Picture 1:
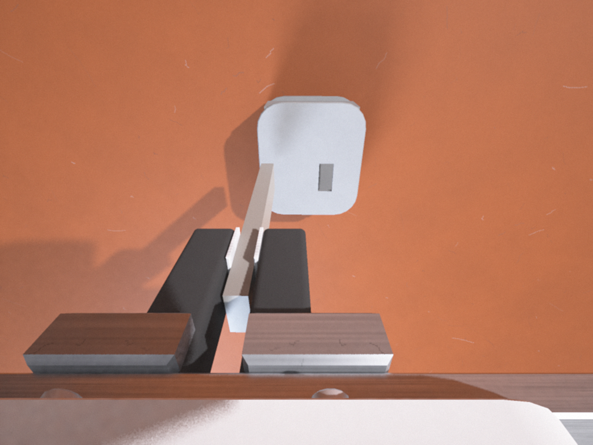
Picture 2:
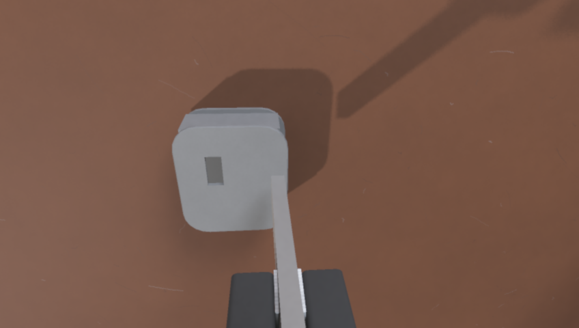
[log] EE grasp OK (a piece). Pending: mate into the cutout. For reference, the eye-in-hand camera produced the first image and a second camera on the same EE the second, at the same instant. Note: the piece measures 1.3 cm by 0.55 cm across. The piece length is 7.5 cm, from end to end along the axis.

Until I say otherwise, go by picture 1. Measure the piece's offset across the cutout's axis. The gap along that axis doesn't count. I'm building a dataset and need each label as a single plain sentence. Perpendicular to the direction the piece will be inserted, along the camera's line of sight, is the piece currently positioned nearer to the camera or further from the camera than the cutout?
It is positioned nearer to the camera.
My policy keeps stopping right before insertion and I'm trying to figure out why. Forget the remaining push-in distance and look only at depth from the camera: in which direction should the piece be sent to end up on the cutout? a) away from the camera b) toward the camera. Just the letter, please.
a
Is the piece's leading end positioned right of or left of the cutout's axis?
left
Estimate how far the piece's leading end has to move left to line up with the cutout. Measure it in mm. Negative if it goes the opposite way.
-27.2
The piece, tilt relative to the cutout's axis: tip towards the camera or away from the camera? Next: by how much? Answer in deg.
towards, 3 degrees
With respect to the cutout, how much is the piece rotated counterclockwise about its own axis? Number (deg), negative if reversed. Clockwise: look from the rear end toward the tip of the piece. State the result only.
0
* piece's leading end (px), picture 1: (268, 176)
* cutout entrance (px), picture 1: (325, 177)
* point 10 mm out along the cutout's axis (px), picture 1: (327, 186)
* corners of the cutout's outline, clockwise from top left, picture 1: (319, 163), (333, 163), (331, 191), (317, 191)
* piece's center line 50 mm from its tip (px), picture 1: (253, 246)
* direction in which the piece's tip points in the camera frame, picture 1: [0.02, -0.55, 0.83]
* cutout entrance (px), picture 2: (214, 171)
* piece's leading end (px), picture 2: (277, 188)
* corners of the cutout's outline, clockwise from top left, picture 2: (204, 157), (221, 156), (223, 185), (208, 185)
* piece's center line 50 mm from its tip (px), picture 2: (286, 275)
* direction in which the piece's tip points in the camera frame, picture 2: [-0.09, -0.46, 0.88]
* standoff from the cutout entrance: 9.2 mm
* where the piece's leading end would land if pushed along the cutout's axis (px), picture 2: (276, 177)
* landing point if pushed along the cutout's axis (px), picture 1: (270, 169)
